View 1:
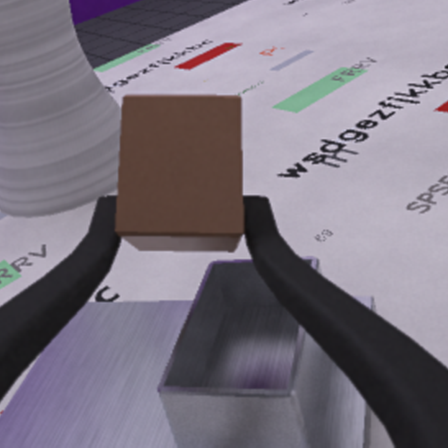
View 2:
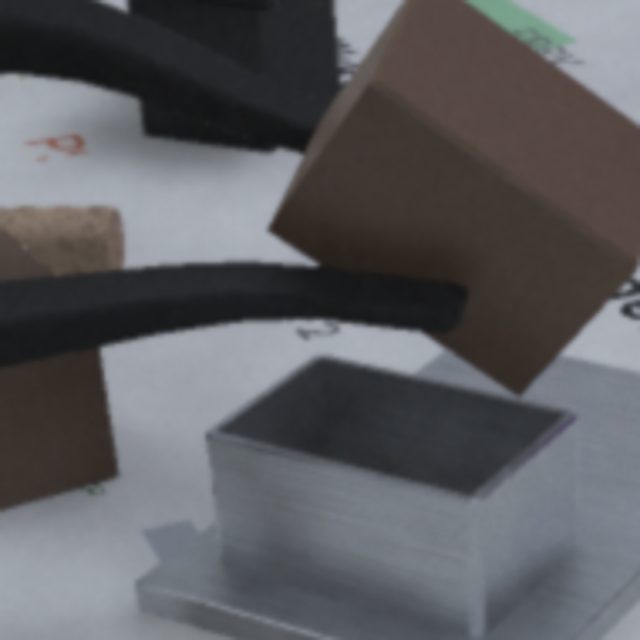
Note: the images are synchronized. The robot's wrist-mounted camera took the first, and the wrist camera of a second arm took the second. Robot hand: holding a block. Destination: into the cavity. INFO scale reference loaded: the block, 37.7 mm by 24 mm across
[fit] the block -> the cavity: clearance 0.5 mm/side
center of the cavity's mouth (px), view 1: [244, 316]
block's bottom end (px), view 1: [183, 245]
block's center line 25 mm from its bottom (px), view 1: [185, 130]
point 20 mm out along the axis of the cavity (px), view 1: [221, 237]
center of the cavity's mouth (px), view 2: [391, 422]
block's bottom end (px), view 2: [417, 260]
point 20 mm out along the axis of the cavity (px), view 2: [382, 277]
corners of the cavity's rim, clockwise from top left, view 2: [215, 431], [320, 357], [567, 413], [470, 495]
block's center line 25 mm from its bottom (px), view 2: [520, 131]
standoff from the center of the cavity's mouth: 18.9 mm
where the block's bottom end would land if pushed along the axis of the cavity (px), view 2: [424, 394]
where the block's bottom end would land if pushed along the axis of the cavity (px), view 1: [205, 318]

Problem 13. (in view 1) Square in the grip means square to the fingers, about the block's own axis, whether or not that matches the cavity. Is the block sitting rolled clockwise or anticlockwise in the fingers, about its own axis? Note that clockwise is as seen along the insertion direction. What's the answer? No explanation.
clockwise

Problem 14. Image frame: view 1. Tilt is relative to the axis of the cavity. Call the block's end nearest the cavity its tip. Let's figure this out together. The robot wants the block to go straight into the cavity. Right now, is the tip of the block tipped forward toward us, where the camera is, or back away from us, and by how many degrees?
Forward toward us, 36 degrees.

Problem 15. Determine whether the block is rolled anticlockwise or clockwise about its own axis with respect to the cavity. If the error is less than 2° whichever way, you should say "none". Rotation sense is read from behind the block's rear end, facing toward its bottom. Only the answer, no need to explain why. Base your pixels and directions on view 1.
anticlockwise

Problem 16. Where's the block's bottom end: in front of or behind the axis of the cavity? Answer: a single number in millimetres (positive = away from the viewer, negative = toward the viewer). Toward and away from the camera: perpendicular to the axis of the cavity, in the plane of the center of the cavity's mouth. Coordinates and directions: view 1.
3.5

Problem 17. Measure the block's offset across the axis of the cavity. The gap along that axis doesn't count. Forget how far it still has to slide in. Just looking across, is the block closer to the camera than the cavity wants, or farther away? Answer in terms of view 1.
farther away

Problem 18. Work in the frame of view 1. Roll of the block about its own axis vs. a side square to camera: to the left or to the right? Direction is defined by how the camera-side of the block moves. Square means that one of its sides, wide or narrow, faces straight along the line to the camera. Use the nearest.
left

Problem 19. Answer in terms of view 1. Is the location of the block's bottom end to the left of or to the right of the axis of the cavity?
left

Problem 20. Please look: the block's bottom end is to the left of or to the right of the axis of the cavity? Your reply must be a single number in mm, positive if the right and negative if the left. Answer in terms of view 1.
-8.2

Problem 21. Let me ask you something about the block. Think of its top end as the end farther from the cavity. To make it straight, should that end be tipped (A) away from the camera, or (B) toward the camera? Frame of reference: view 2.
A

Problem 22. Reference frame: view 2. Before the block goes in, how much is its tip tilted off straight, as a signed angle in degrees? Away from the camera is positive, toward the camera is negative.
+26°
